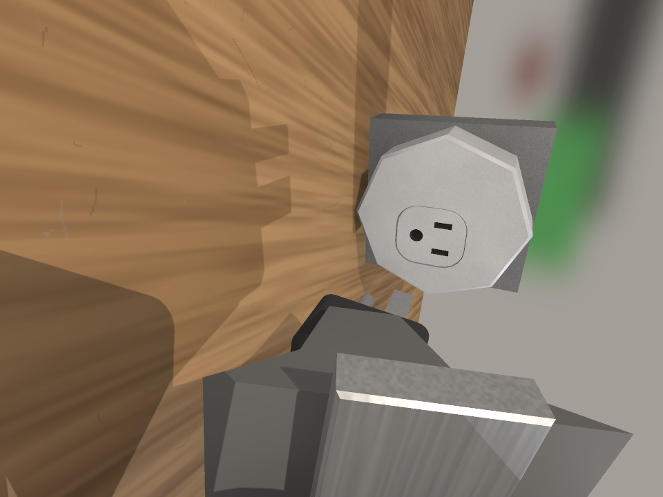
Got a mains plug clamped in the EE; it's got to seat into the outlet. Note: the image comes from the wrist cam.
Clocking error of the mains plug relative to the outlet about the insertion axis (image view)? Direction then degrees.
CW 8 deg
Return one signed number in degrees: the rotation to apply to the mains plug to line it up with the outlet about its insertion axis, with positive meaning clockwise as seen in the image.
-8
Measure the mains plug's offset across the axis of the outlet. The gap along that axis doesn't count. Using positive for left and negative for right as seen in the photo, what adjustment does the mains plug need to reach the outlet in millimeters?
-3.2 mm
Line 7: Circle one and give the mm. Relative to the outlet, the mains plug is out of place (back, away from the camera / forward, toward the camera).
Back, away from the camera, 2.1 mm
